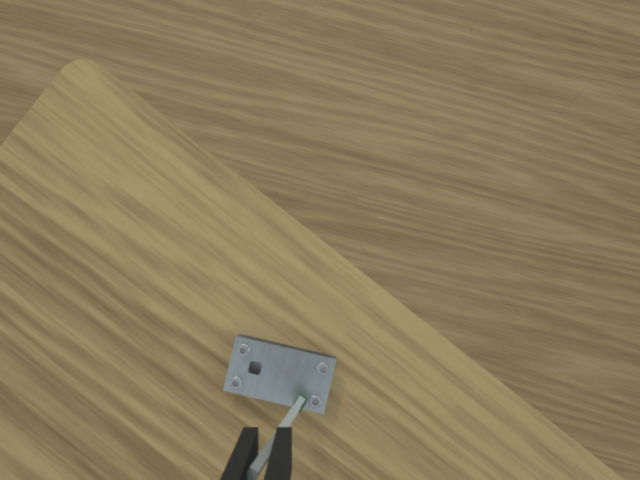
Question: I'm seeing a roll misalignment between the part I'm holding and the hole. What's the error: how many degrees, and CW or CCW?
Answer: 14° CW

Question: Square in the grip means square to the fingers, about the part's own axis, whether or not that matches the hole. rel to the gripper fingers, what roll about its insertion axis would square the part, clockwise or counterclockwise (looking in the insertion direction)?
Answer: counterclockwise

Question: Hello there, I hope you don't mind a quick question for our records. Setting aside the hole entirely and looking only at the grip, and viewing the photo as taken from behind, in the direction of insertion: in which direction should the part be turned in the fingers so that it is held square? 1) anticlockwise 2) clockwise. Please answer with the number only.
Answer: 1

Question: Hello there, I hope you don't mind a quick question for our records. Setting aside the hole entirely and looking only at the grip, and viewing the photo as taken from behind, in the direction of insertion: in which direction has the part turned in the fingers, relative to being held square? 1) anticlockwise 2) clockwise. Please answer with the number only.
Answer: 2

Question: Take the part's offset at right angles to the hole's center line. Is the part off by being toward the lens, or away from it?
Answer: Away from the lens, 7.4 mm.

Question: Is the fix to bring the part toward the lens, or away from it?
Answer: Toward the lens, 7.4 mm.

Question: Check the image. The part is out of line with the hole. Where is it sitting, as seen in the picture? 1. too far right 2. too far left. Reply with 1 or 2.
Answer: 1

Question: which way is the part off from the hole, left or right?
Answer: right

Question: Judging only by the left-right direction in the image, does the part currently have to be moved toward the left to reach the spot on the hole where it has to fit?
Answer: Yes

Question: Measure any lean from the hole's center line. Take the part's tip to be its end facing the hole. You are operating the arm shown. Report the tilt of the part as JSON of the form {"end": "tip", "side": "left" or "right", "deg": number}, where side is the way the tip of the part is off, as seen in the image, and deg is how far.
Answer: {"end": "tip", "side": "right", "deg": 10}

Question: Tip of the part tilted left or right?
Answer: Right

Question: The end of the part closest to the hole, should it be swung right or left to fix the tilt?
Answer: It should be swung left.
